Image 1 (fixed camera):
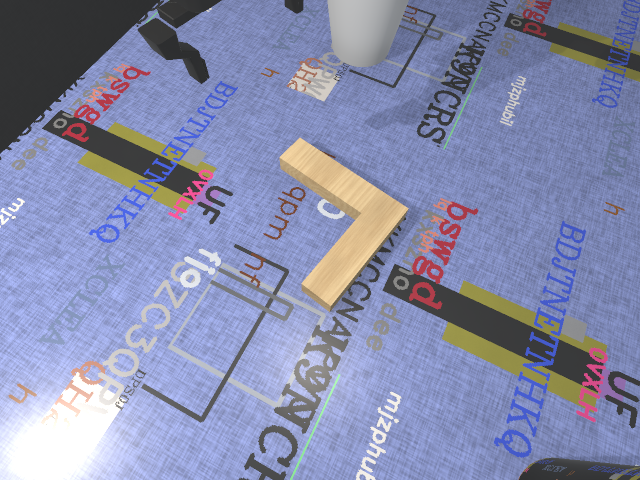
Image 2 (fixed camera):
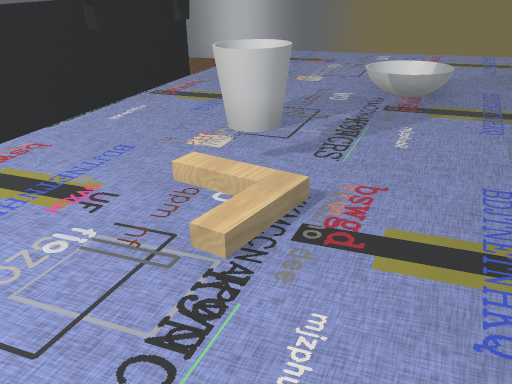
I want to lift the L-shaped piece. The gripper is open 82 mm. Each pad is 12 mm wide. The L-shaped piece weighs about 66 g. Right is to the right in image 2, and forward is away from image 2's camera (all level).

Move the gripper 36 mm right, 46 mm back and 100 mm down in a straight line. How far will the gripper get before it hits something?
All the way
